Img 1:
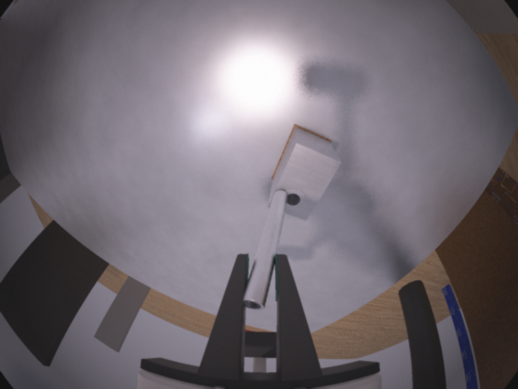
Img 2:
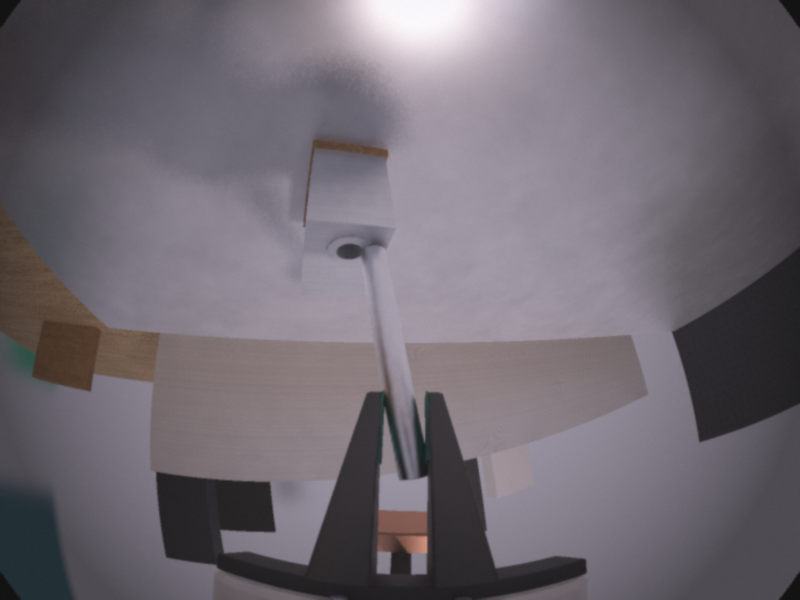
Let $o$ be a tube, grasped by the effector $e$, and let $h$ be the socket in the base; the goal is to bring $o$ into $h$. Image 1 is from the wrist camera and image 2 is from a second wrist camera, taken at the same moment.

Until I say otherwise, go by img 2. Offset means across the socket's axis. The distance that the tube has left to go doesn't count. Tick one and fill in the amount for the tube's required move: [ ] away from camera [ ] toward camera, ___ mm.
Toward camera, 1.8 mm
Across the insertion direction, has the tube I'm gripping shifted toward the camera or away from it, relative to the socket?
It has shifted away from the camera.
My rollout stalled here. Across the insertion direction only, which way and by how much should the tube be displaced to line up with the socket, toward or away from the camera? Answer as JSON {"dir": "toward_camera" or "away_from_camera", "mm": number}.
{"dir": "toward_camera", "mm": 1.8}
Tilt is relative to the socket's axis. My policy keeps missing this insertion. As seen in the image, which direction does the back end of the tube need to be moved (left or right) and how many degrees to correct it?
Left, 4 degrees
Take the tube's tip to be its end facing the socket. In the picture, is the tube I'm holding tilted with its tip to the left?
Yes
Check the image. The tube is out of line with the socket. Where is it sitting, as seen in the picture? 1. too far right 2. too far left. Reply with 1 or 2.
1
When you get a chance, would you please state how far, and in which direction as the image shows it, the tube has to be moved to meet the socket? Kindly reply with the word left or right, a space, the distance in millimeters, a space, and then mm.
left 10.8 mm
